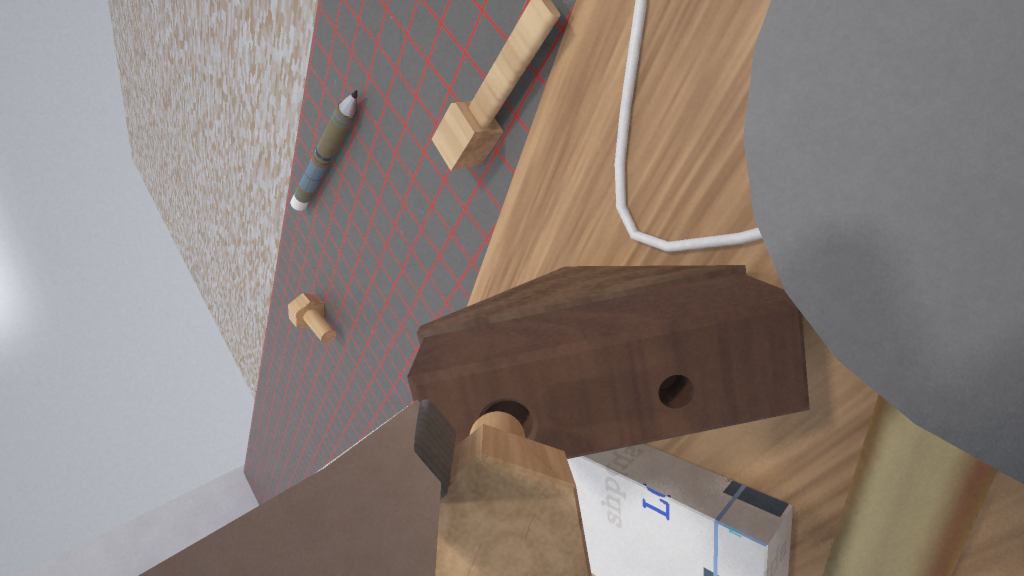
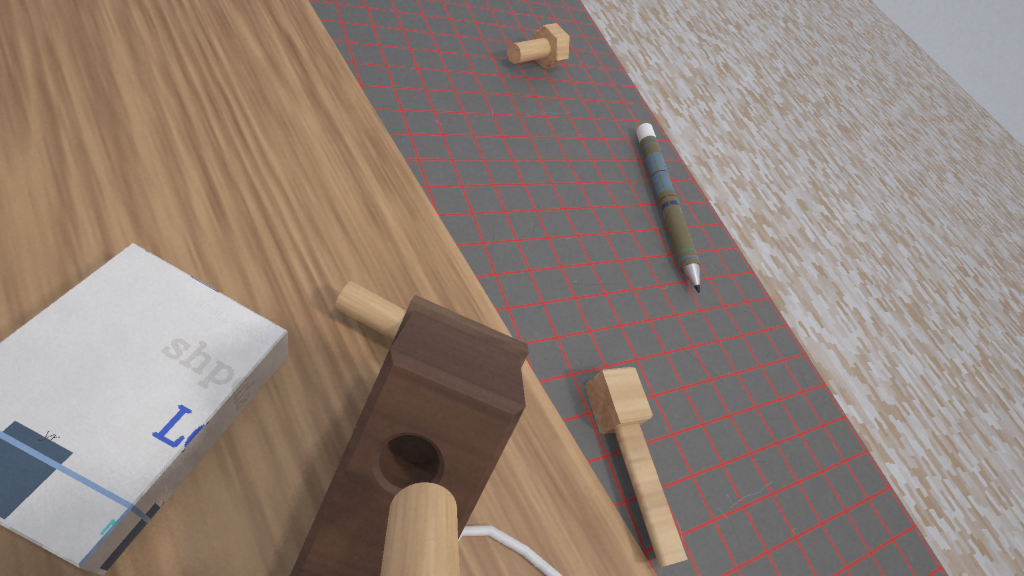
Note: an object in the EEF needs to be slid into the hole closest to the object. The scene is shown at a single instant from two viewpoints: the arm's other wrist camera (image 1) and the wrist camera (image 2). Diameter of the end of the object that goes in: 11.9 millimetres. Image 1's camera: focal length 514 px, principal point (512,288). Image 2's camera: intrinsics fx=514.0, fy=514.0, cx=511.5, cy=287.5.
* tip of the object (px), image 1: (497,438)
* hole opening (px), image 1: (507,426)
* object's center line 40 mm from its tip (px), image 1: (499,548)
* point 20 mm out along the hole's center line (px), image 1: (509,473)
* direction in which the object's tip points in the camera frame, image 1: [-0.04, -0.08, 1.00]
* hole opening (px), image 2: (408,465)
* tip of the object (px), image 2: (423,510)
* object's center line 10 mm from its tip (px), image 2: (421,554)
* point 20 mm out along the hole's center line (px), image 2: (387,531)
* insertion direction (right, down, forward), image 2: [-0.03, -0.21, 0.98]
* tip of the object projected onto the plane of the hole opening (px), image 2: (433,467)
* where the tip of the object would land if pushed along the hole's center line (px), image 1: (496,409)
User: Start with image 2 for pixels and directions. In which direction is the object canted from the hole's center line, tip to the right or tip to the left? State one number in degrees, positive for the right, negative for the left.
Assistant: -7
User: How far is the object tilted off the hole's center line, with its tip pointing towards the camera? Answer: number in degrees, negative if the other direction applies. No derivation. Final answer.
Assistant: 3
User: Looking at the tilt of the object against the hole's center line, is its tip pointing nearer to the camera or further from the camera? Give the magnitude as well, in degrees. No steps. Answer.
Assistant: nearer, 3 degrees
